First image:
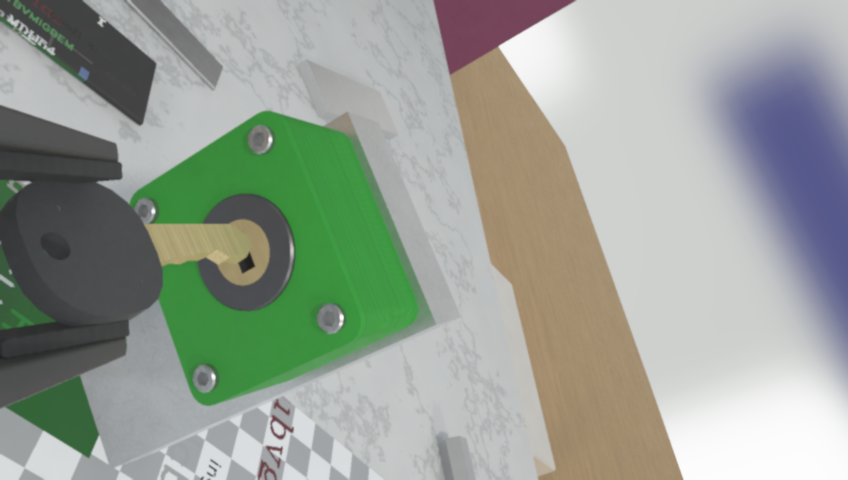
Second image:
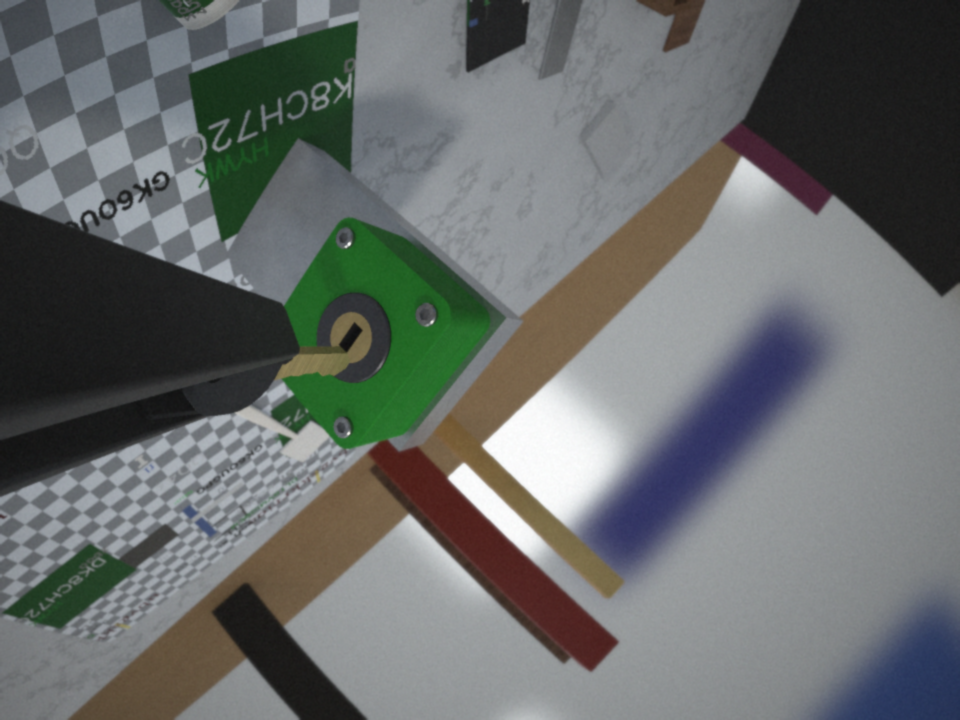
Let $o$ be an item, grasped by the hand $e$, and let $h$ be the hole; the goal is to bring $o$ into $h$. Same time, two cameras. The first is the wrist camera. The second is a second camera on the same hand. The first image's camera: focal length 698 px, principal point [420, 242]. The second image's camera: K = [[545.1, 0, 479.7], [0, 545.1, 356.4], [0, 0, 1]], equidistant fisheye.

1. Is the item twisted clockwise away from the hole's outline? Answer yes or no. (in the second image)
No

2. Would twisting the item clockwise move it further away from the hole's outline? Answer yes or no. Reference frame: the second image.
No

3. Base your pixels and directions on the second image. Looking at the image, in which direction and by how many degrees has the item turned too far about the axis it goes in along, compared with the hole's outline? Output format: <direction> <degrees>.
counterclockwise 3.7

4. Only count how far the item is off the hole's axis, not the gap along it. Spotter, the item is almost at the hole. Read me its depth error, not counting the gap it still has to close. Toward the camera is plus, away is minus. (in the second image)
+4.5 mm

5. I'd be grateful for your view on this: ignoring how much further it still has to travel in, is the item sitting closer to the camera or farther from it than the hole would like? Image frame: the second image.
closer

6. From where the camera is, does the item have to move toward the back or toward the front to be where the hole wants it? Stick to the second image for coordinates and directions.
back

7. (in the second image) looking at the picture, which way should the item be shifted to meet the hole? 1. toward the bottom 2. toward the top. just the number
2

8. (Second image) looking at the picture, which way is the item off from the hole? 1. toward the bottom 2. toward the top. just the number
1

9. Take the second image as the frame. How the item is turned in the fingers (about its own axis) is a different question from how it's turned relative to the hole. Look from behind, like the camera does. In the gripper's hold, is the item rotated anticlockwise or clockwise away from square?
It's rotated anticlockwise by 26.3 degrees.

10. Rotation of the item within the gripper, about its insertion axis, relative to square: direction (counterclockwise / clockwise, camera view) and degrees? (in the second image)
counterclockwise, 26.3°

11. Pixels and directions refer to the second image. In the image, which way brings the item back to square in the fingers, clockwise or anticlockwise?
clockwise
